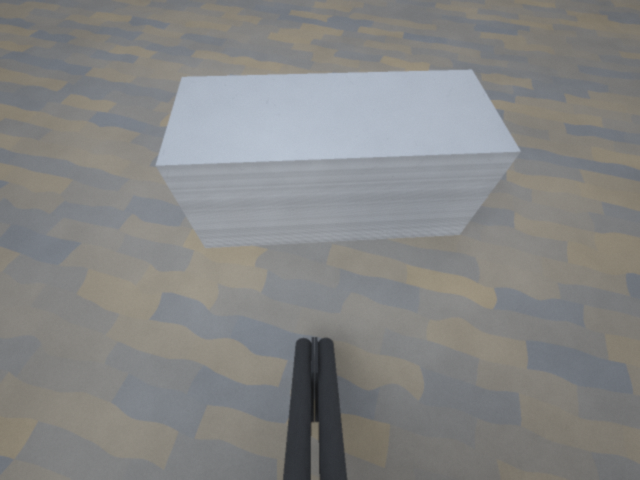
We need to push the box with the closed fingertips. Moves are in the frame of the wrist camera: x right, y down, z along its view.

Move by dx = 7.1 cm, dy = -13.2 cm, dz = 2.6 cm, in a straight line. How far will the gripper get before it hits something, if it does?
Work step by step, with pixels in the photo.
Path of the gripper's tip: [314, 360] to [467, 57]
Height above the table: 1.0 cm to 5.8 cm
After 6.7 cm, a finger hits the box at [389, 188].
Answer: About 6.7 cm

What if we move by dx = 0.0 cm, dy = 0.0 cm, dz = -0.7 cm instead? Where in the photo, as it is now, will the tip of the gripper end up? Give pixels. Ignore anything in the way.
[314, 367]

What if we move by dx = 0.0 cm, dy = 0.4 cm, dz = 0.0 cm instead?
[314, 369]

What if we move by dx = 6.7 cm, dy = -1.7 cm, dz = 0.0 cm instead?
[487, 315]
